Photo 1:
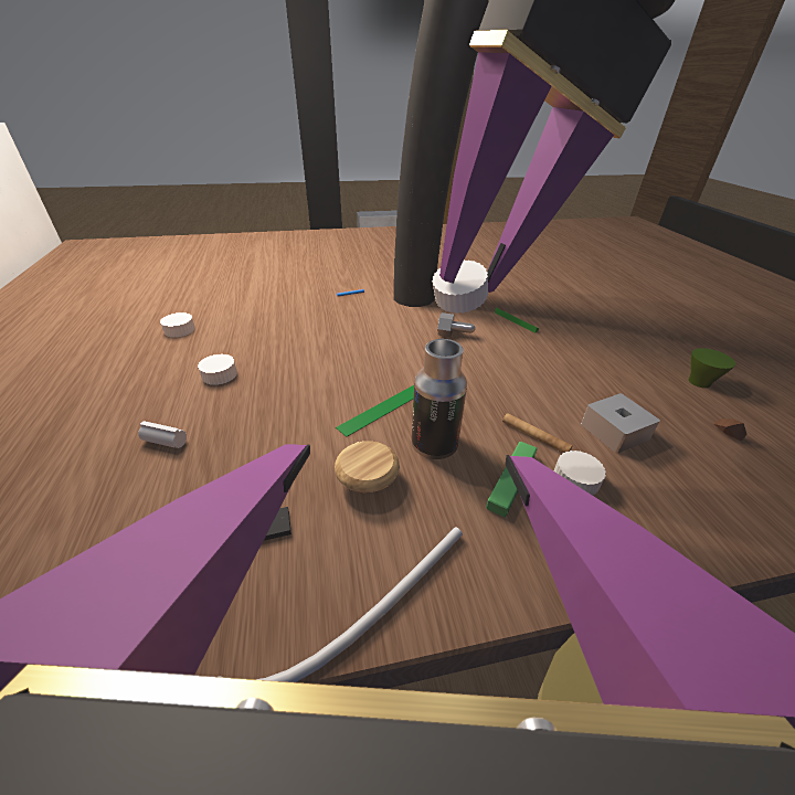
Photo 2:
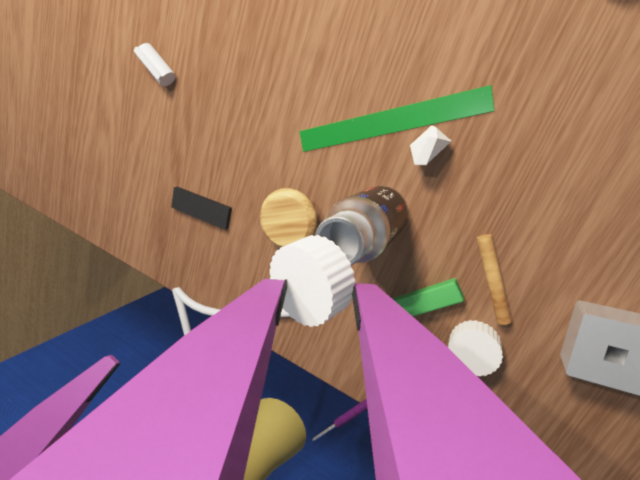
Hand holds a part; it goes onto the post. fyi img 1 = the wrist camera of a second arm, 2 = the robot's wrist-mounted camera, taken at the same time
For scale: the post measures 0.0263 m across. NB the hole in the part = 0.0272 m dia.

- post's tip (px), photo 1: (444, 347)
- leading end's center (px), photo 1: (461, 295)
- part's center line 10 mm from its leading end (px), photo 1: (460, 282)
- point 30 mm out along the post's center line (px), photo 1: (448, 307)
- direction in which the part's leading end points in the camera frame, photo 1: [0.20, 0.60, 0.78]
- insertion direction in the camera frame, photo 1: [-0.02, 0.79, 0.62]
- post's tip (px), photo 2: (338, 242)
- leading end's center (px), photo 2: (322, 274)
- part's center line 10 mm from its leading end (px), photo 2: (306, 282)
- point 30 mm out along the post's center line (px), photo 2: (314, 259)
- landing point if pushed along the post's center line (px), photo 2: (351, 250)
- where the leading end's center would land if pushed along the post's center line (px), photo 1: (455, 347)
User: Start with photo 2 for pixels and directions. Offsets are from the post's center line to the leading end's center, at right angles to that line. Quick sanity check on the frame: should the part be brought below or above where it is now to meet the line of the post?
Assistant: Above
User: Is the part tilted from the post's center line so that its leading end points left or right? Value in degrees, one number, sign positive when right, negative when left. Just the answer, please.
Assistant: 18
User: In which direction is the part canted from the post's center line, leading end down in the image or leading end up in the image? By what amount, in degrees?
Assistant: 6° up
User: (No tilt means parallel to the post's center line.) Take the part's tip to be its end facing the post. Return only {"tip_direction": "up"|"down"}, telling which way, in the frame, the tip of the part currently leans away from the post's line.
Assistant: {"tip_direction": "up"}
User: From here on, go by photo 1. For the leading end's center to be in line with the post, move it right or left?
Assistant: left
